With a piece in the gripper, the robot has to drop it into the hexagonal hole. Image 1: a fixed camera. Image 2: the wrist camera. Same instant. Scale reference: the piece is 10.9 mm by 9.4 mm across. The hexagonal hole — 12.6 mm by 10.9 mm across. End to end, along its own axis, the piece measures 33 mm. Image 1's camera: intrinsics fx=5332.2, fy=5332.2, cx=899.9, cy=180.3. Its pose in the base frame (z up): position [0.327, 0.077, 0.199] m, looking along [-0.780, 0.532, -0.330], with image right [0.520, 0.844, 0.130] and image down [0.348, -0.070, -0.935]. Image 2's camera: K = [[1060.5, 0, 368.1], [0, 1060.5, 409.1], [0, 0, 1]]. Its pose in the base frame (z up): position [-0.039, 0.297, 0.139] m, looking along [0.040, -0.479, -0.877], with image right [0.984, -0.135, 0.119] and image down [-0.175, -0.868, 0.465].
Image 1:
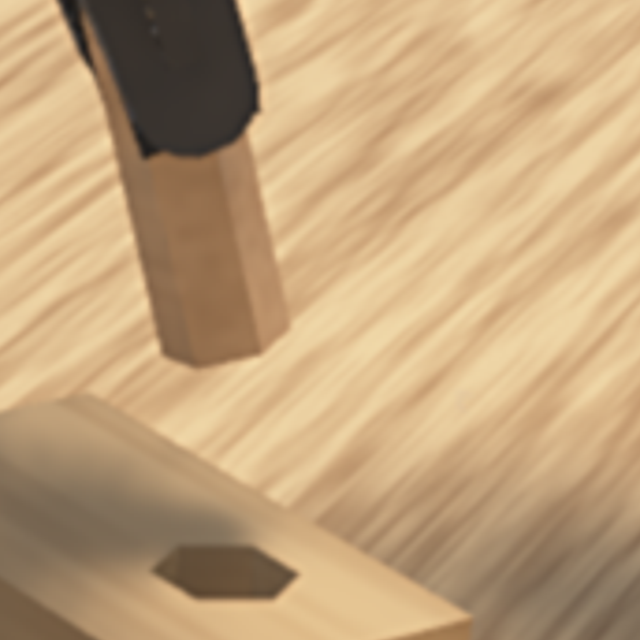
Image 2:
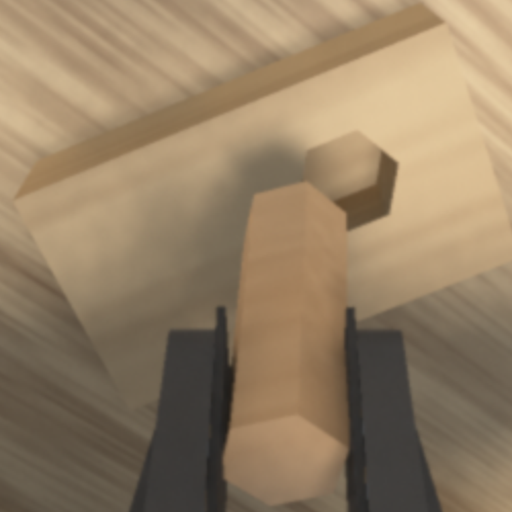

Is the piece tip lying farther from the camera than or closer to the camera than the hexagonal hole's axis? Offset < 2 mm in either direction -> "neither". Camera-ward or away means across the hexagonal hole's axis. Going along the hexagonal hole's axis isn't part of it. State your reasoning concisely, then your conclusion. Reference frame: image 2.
Image 2: tip at (295, 226), hexagonal hole at (348, 183)
Image 1: tip at (226, 342), hexagonal hole at (225, 572)
Let g be the gap along the axis, d the offset away from image 2's camera, and s the offset to the right in image 2
s ≈ -6.9 mm
In image 2 it looks 2.1 mm out along the axis: 0.29 g + 0.95 d + 0.09 s = 2.1
In image 1 it looks 18.8 mm out along the axis: 0.91 g - 0.23 d - 0.34 s = 18.8
Solving: g = 17.5 mm, d = -2.5 mm
Answer: closer

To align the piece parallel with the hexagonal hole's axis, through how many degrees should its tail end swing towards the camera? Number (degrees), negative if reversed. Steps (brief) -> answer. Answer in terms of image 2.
Tip at (295, 226)
30 mm back along its center line: (284, 436)
If it were straight, that would be at (317, 348)
The difference has a component of 82.8 px farther from the camera
At about 11.29 px/mm, that's 82.8 / 11.29 = 7.3 mm
Its tail end leans asin(7.3 / 30) = 14° that way, so its tip points closer to the camera
Answer: 14

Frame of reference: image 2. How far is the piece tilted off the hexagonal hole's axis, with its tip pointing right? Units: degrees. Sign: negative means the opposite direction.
9

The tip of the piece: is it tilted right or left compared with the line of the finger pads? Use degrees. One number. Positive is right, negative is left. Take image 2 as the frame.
2
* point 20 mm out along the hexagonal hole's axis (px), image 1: (247, 347)
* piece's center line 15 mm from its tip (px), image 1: (188, 174)
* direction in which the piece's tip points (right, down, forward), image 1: [0.16, 0.92, 0.35]
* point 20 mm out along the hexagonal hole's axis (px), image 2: (369, 238)
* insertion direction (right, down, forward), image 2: [-0.12, -0.47, 0.88]
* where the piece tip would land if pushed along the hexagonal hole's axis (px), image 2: (286, 179)
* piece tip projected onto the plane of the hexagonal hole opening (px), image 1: (208, 536)
